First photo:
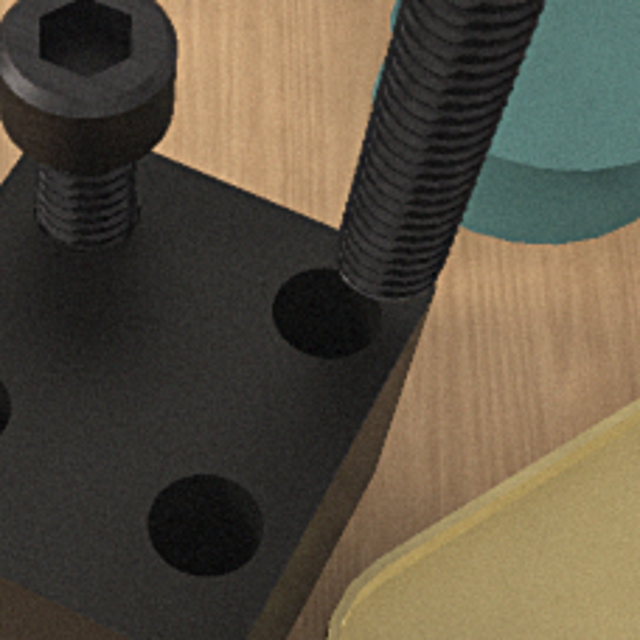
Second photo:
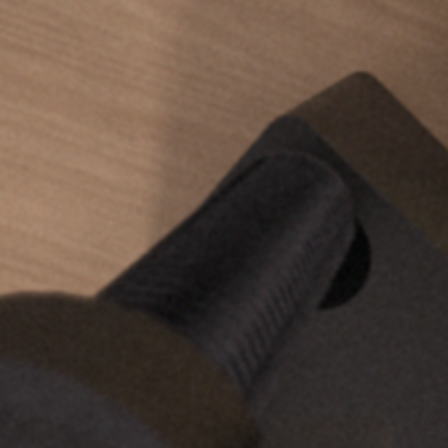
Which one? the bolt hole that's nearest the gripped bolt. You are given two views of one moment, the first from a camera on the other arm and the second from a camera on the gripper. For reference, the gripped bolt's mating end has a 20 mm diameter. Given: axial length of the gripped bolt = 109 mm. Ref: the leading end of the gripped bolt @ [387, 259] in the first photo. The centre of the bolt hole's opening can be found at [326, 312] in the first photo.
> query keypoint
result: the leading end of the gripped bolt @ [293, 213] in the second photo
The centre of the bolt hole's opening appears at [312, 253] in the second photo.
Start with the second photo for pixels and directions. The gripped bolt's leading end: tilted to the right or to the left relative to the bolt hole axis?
left
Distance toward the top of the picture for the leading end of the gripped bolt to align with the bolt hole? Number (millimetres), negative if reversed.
-10
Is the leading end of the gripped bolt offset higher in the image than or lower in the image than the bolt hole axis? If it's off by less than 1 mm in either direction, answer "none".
higher
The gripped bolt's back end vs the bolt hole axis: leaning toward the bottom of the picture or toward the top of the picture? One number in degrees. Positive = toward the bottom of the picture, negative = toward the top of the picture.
0
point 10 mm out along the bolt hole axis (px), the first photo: [334, 279]
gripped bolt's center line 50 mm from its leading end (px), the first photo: [452, 60]
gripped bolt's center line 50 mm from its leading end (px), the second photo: [214, 312]
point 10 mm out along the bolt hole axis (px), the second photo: [299, 269]
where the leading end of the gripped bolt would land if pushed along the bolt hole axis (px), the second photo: [311, 196]
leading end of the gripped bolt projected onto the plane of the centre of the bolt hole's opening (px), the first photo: [376, 302]
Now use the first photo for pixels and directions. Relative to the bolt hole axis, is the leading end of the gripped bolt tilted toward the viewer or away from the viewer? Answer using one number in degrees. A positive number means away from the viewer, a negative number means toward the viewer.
2
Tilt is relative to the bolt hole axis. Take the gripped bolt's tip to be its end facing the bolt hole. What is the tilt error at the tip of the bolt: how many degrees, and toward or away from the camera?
2° away from the camera
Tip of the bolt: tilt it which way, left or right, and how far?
2° to the right
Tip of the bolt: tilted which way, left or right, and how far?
2° to the left
